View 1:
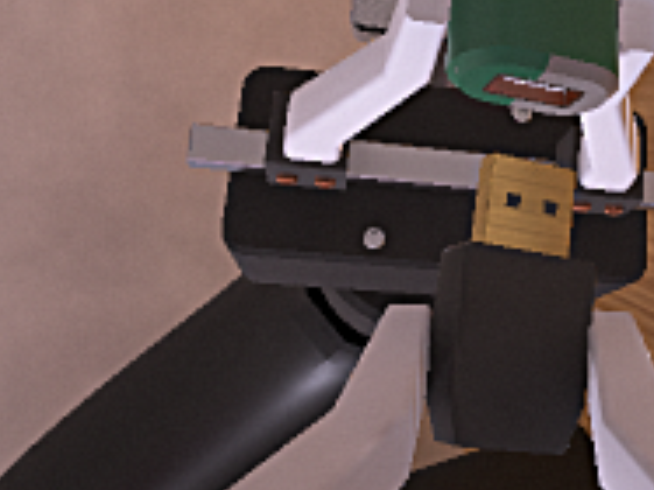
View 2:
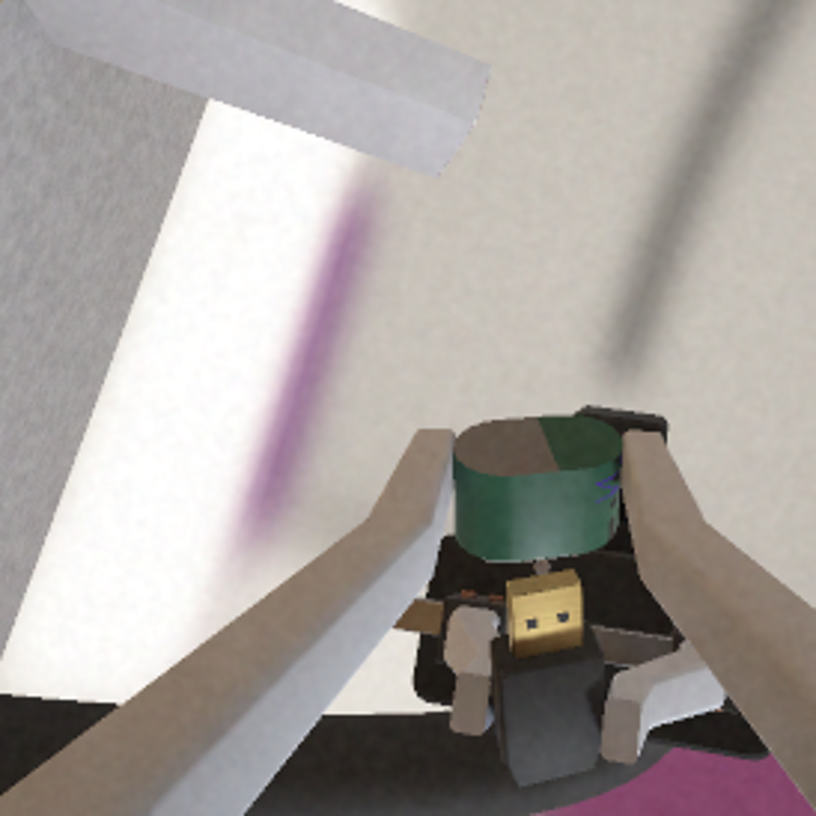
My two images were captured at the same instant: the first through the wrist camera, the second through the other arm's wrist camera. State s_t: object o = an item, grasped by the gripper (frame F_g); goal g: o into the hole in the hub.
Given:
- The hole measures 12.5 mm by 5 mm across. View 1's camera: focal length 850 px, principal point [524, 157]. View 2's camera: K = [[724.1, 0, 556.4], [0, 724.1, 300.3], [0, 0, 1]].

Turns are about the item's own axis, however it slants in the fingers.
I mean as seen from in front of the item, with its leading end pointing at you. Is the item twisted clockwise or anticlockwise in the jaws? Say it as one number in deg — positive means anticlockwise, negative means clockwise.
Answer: +25
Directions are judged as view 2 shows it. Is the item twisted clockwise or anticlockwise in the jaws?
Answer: anticlockwise
